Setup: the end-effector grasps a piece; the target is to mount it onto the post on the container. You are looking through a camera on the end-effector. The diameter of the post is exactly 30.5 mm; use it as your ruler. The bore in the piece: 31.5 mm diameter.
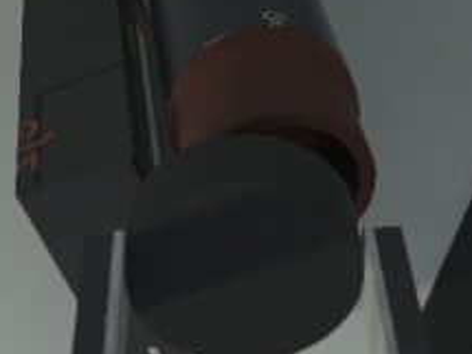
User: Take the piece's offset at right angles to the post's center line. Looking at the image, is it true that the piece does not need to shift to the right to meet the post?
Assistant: No
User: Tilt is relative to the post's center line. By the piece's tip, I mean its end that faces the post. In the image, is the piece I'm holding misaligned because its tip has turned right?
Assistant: Yes
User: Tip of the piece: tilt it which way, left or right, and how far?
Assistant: 6° to the left
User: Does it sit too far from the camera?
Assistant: No.
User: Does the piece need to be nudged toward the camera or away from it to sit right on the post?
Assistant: Away from it
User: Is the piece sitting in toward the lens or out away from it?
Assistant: in
